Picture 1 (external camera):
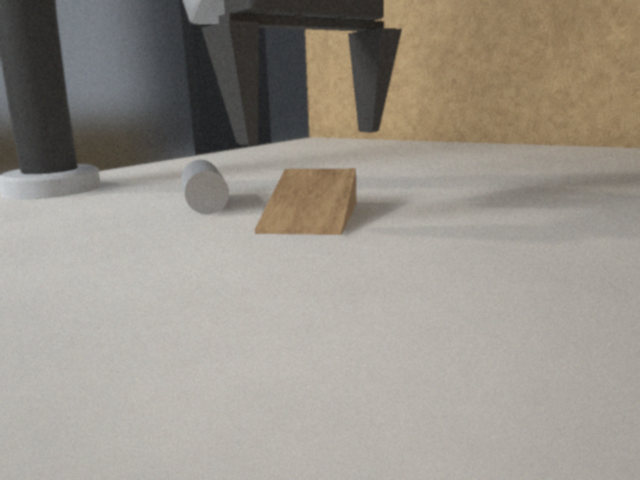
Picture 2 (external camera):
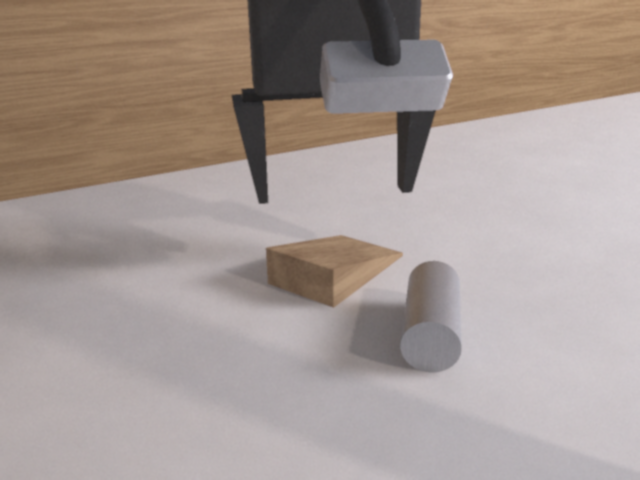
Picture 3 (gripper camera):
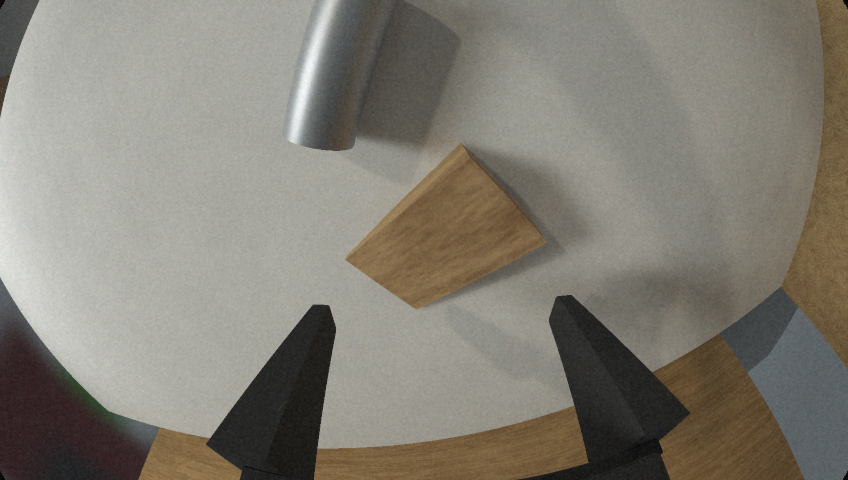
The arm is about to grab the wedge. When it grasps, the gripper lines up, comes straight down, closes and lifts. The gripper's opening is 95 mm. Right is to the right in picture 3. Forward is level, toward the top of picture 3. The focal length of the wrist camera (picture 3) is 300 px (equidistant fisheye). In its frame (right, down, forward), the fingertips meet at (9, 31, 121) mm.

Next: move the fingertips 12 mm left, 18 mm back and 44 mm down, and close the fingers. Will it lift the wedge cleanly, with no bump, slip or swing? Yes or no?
No

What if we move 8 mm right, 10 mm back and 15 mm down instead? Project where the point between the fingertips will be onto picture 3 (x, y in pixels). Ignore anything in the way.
(459, 307)
